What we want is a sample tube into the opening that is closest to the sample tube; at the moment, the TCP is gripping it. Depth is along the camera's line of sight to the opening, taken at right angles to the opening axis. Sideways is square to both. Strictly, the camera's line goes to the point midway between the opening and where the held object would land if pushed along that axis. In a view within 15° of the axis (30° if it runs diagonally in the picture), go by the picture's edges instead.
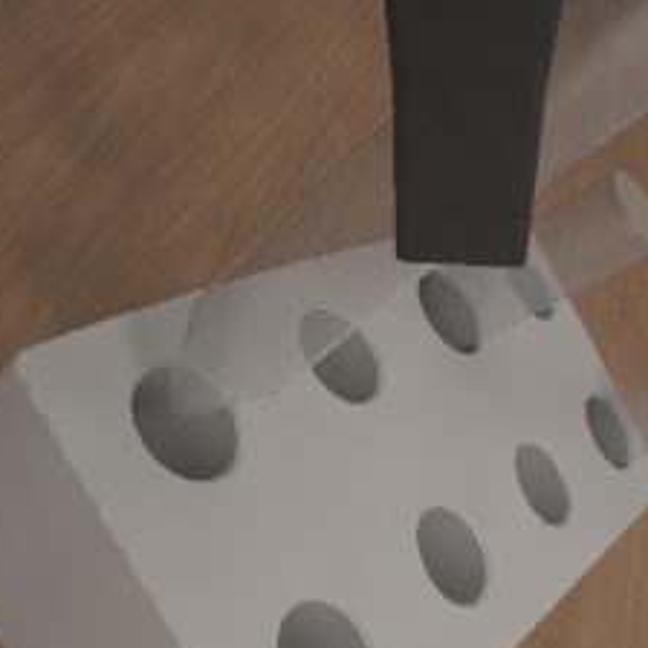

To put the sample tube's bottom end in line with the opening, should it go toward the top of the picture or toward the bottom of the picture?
down
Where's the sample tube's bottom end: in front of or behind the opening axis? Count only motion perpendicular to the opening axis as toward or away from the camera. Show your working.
Leading end at (179, 403), opening at (189, 419)
Gap along the axis ≈ 4.2 mm
Pushed straight in, it lands at (164, 415)
Its miss has a component of 17.1 px toward the viewer
Scale that way ≈ 4.34 px/mm
Offset = 17.1 / 4.34 = 3.9 mm
=> in front
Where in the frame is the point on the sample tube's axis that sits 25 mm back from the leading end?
(277, 310)
